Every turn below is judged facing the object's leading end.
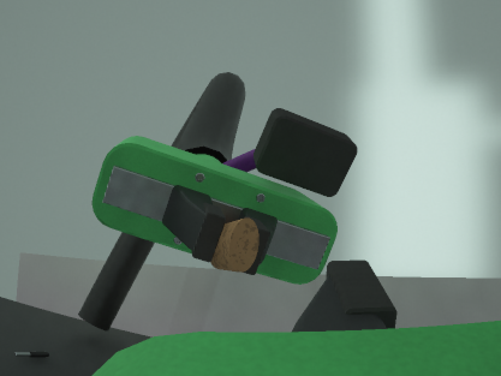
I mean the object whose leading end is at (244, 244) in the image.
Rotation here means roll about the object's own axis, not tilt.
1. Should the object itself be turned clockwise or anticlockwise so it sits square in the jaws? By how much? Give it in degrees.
7° clockwise
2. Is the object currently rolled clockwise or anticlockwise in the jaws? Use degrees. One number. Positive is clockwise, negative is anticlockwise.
-7
